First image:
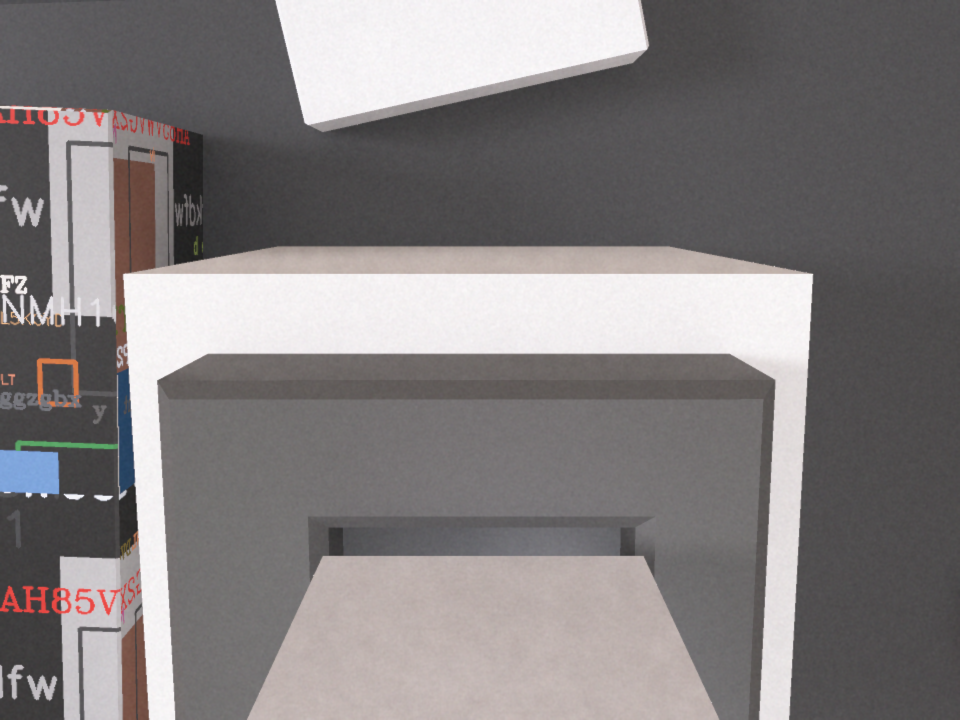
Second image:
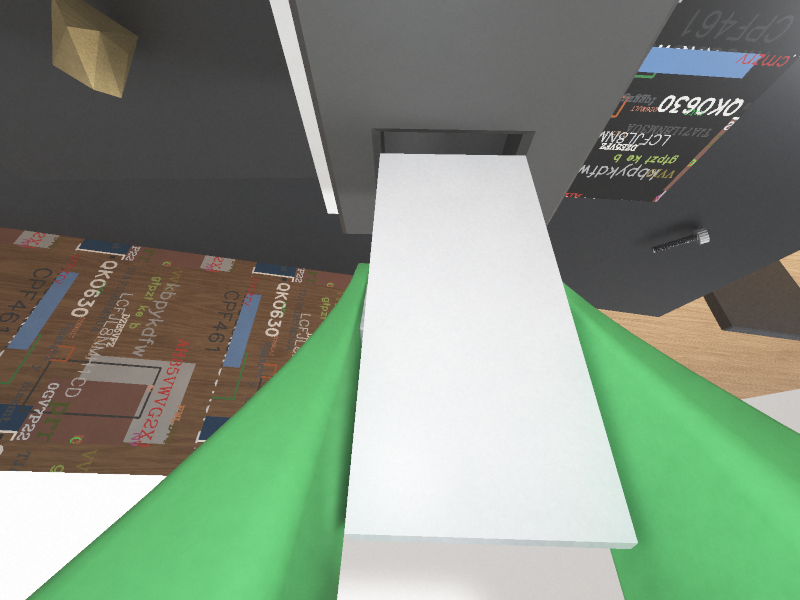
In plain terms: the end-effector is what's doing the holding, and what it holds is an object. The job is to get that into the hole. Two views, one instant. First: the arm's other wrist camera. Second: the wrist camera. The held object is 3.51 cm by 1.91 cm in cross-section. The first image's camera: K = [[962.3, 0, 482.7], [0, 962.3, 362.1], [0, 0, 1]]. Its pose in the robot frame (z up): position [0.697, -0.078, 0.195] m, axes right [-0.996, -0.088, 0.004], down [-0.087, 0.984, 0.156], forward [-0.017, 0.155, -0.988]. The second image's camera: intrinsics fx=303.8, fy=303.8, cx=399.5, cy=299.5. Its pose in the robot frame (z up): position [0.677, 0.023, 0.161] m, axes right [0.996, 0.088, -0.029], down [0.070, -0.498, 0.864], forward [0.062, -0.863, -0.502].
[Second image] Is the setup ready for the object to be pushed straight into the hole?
Yes. It's lined up and straight, so push it straight in.

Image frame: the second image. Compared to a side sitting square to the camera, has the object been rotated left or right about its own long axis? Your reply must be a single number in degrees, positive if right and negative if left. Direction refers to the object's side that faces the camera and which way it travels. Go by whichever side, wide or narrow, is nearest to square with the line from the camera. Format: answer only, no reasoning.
11
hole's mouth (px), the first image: [482, 615]
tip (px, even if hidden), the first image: [483, 635]
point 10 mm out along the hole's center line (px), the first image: [482, 654]
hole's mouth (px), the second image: [446, 172]
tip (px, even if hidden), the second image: [447, 185]
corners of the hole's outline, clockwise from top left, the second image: [379, 136], [524, 138], [501, 201], [383, 199]
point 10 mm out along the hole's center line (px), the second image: [448, 197]
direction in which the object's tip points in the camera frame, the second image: [0.03, -0.86, 0.50]
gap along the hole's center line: 5.3 mm
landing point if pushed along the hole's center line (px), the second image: [446, 172]
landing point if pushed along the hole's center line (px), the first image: [482, 615]

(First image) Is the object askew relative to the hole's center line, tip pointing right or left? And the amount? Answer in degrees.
0°
